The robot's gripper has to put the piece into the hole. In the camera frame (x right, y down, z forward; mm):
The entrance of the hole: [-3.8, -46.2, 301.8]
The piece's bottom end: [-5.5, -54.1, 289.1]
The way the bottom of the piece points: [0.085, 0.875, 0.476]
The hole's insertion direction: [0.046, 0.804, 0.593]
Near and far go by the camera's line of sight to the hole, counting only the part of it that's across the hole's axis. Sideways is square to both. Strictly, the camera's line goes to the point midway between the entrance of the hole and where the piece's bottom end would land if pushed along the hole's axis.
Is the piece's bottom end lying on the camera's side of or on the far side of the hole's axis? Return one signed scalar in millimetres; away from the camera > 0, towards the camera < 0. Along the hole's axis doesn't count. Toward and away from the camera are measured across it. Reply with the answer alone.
-5.5
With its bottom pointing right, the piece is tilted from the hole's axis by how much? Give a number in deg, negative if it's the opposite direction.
2
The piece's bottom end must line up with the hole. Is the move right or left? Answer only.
Right
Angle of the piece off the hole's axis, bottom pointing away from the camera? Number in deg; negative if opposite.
-8
